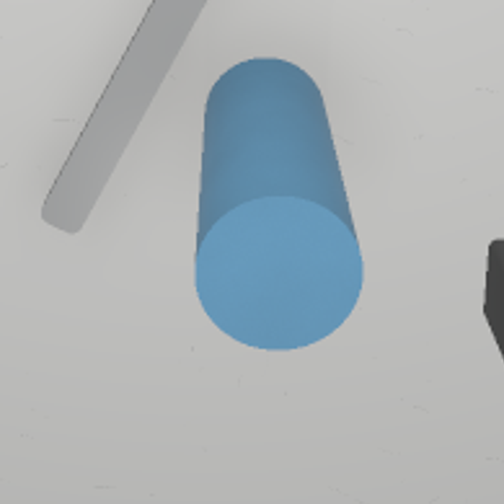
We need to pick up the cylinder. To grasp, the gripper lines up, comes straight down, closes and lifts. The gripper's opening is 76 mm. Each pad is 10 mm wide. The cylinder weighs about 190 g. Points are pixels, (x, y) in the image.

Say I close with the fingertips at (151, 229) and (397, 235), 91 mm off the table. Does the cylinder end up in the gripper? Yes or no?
Yes
